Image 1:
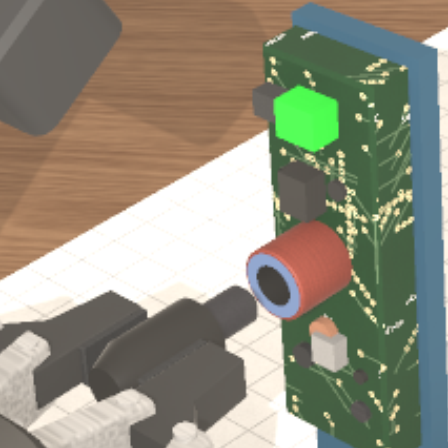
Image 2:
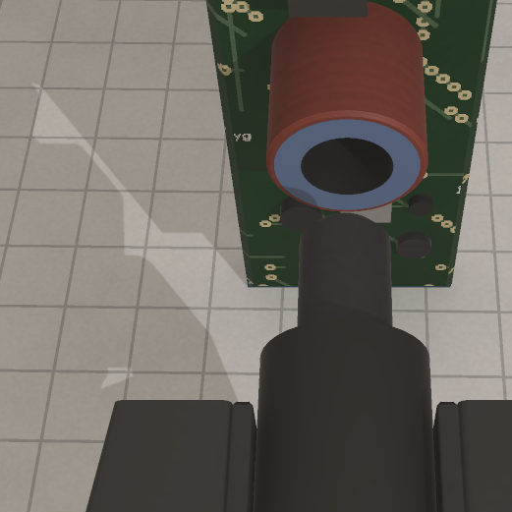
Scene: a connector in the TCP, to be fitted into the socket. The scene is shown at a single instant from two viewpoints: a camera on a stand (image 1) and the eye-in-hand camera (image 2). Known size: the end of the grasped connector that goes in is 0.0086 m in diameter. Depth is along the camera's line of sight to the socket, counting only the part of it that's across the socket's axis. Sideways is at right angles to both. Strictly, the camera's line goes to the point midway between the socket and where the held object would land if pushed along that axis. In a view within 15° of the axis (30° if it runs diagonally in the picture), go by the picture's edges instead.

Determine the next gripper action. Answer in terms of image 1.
It's lined up and straight, so slide it straight in.
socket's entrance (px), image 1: [273, 285]
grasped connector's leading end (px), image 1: [246, 301]
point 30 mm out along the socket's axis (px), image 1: [170, 350]
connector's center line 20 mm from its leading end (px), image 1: [177, 344]
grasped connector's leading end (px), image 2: [344, 230]
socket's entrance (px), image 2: [347, 167]
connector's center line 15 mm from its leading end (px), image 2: [344, 371]
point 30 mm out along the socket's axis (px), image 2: [347, 449]
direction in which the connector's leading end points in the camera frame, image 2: [0.00, -0.84, 0.54]
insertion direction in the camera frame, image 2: [0.00, -0.84, 0.54]
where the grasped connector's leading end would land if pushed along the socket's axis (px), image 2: [345, 166]
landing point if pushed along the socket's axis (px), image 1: [272, 285]
